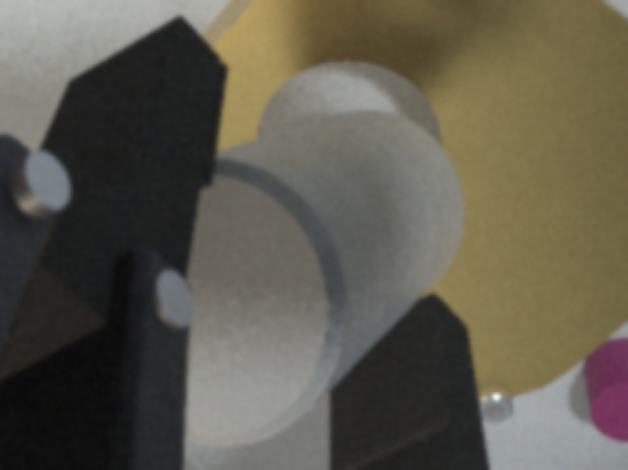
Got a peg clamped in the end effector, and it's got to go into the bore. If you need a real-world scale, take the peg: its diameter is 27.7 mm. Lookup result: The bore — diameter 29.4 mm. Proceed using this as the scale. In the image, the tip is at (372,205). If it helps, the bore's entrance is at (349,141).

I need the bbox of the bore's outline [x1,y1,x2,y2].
[257, 61, 441, 216]
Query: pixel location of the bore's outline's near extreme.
(354,62)
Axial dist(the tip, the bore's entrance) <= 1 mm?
no
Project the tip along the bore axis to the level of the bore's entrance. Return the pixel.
(376,136)
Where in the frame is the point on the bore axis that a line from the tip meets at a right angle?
(343,211)
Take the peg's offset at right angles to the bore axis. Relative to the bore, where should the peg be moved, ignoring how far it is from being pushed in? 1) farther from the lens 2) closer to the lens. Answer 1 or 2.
1
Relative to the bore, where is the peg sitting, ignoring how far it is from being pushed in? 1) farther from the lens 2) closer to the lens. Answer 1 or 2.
2
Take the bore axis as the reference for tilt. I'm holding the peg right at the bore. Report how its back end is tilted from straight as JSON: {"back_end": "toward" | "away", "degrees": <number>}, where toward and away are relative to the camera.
{"back_end": "toward", "degrees": 27}
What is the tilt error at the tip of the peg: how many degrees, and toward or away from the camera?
27° away from the camera
